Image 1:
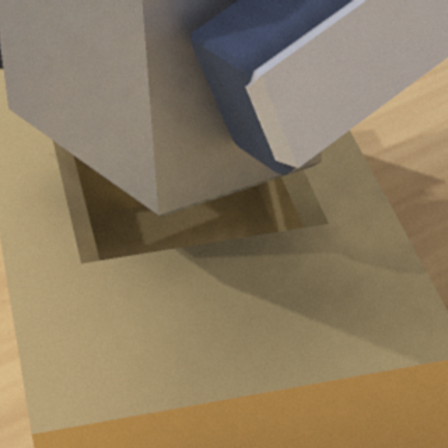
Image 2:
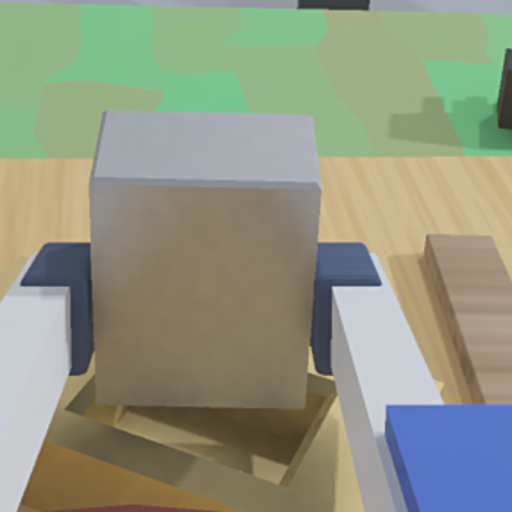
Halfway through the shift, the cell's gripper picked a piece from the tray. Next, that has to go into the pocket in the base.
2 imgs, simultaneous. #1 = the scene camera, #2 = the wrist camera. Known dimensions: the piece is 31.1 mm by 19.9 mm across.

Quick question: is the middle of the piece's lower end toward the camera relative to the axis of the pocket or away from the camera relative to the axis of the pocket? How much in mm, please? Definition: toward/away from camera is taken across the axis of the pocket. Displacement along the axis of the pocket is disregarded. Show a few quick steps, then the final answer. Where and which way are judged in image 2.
Image 2: bottom at (202, 365), pocket at (207, 396)
Image 1: bottom at (162, 140), pocket at (179, 165)
Let g be the gap along the axis, d the offset away from image 2's camera, and s the offset to the right in image 2
s ≈ -1.1 mm
In image 2 it looks 4.6 mm out along the axis: 0.77 g + 0.64 d = 4.6
In image 1 it looks 2.8 mm out along the axis: 0.9 g - 0.21 d + 0.39 s = 2.8
Solving: g = 4.1 mm, d = 2.2 mm
So: 2.2 mm away
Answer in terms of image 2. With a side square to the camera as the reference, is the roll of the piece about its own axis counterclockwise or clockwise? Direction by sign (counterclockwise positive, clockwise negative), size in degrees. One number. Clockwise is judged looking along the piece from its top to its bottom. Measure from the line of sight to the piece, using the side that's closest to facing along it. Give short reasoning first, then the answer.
Across its bottom, its midline runs from (107, 363) to (296, 367)
Square to the camera, that would run from (107, 363) to (296, 367)
So it's rolled about 0°
So: 0
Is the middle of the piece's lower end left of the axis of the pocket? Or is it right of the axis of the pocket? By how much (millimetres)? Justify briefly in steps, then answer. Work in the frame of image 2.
Bottom at (202, 365), pocket at (207, 396)
Gap along the axis ≈ 4.1 mm
Pushed straight in, it lands at (201, 386)
Its miss has a component of 6.7 px left
Scale that way ≈ 6.36 px/mm
Offset = 6.7 / 6.36 = 1.1 mm
So: 1.1 mm left
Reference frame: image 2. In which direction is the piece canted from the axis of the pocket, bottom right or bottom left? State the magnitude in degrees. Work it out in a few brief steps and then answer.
Bottom at (202, 365)
30 mm back along its center line: (205, 205)
If it were straight, that would be at (210, 200)
The difference has a component of 4.4 px left
At about 6.9 px/mm, that's 4.4 / 6.9 = 0.6 mm
Its top leans asin(0.6 / 30) = 1° that way, so its bottom points right
So: 1° right
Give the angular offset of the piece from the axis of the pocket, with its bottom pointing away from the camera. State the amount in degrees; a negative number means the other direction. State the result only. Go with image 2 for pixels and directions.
3
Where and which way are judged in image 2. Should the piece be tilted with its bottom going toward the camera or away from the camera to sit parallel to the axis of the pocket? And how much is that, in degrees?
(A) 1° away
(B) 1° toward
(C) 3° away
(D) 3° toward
D
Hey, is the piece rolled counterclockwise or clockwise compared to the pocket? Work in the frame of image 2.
Counterclockwise
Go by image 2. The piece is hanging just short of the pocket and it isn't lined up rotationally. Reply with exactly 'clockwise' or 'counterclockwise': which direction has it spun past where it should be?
counterclockwise
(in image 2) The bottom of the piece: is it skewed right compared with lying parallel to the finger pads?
No
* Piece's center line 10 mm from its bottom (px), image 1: (155, 52)
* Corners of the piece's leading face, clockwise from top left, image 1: (18, 115), (162, 74), (312, 166), (161, 216)
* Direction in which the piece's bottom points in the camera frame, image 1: [-0.01, 0.83, 0.55]
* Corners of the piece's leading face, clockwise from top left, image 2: (112, 325), (293, 329), (299, 409), (101, 404)
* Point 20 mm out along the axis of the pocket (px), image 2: (212, 290)
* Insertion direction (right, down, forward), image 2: [-0.05, 0.90, 0.43]
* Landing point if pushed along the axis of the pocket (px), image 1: (166, 175)
